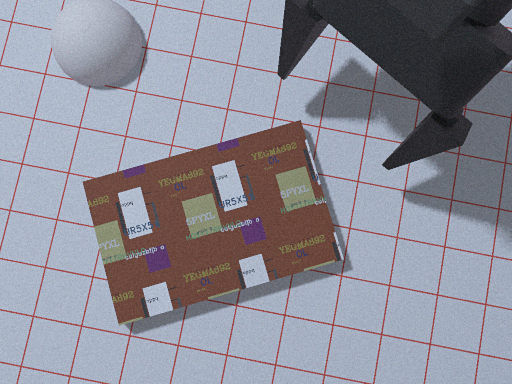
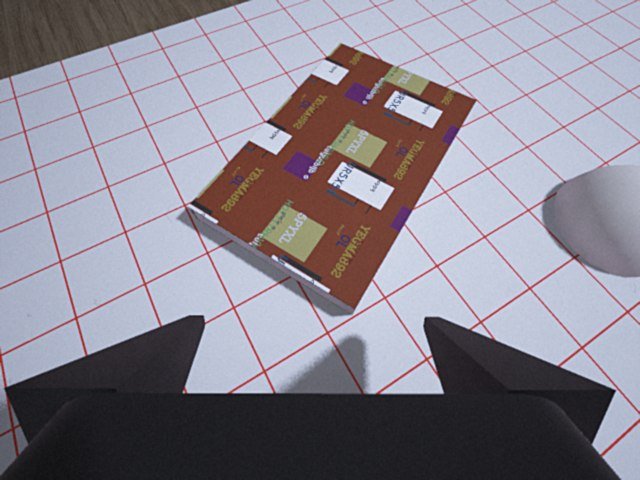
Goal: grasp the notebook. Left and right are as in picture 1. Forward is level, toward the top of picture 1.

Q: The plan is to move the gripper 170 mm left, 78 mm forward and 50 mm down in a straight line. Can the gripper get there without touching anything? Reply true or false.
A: false
